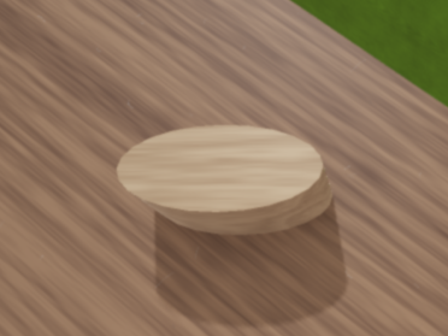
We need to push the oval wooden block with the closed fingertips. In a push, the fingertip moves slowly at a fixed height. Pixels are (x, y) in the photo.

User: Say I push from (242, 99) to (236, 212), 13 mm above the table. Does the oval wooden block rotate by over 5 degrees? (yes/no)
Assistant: no
